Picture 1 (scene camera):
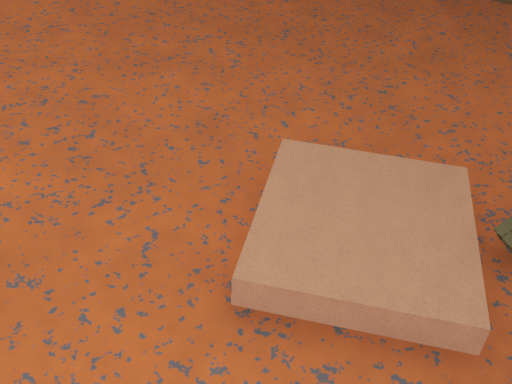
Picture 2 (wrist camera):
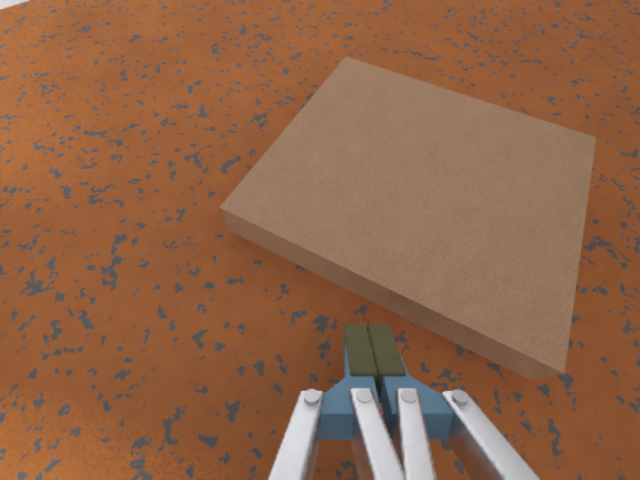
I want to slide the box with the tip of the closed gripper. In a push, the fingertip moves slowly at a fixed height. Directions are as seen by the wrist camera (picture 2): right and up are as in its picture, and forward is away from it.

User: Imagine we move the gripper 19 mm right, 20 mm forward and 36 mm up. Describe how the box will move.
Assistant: It slides along with almost no turn.
